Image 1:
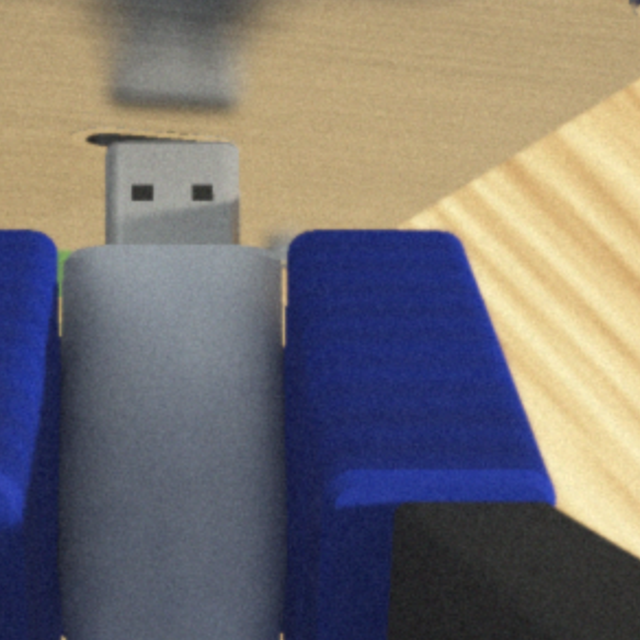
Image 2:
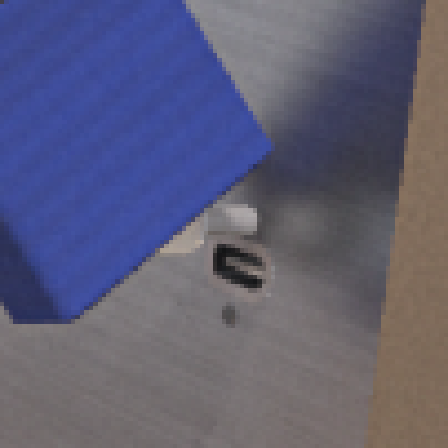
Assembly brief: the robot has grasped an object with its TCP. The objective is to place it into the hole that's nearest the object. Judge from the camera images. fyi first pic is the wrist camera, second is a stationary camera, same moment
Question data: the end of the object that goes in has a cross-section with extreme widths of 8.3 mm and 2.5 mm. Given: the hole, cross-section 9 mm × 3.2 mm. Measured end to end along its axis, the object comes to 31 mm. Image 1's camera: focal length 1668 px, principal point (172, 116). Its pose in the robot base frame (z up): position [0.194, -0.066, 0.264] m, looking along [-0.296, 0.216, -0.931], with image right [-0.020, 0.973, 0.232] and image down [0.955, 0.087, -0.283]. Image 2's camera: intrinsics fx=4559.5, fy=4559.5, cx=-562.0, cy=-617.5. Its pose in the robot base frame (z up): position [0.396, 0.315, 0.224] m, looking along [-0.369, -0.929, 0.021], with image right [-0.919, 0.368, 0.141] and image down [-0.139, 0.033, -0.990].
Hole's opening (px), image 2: (238, 267)
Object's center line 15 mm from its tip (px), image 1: (172, 386)
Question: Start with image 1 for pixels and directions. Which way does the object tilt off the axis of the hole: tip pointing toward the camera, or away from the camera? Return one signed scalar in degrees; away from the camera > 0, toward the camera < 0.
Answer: -1
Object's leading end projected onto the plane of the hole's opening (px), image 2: (246, 223)
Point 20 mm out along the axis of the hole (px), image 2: (48, 252)
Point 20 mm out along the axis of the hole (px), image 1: (147, 455)
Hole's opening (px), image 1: (154, 143)
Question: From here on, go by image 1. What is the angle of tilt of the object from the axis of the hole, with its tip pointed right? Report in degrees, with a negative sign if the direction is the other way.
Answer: -1
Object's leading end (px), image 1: (172, 145)
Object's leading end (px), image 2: (234, 222)
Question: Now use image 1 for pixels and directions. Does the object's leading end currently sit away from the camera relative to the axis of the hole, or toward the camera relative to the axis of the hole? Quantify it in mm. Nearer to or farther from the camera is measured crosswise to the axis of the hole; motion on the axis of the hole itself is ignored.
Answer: Toward, 3.9 mm
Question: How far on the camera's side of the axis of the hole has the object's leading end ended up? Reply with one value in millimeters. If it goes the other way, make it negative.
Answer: 3.9
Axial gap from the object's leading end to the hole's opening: 1.3 mm
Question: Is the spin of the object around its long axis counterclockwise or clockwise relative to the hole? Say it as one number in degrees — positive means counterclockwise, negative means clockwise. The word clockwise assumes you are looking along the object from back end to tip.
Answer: 13
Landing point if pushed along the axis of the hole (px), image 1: (172, 126)
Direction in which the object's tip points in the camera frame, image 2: [0.91, 0.13, 0.39]
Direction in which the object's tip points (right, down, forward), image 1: [0.00, -0.96, 0.29]
